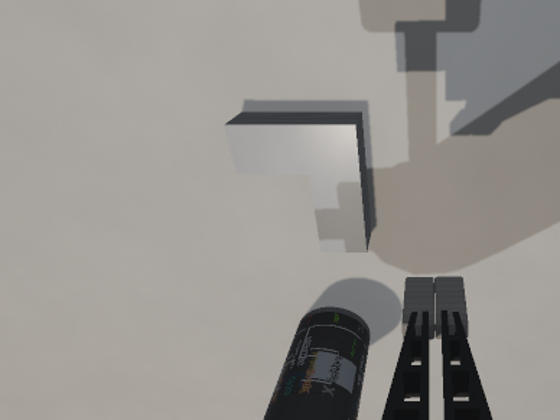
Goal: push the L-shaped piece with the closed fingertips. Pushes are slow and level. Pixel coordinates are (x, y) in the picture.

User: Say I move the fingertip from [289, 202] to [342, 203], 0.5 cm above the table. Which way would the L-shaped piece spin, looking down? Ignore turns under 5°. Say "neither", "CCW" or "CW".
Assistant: CCW
